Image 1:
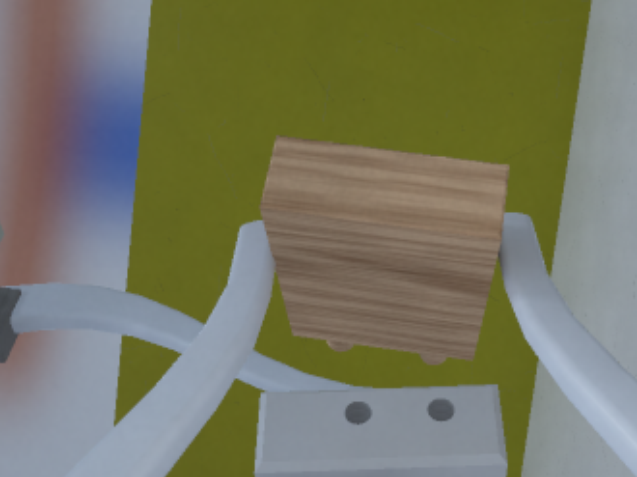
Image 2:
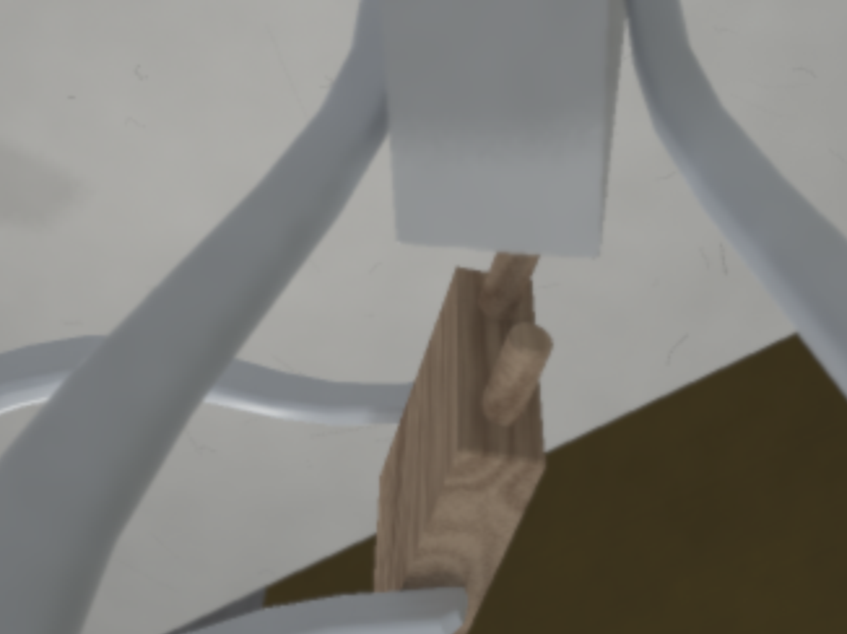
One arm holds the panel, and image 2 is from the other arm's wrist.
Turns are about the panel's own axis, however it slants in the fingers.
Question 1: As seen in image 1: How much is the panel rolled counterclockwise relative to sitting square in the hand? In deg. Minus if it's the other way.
-10
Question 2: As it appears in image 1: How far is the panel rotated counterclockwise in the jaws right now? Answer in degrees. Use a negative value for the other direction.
-10
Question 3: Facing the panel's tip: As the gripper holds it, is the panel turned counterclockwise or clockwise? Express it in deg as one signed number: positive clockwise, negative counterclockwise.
-10
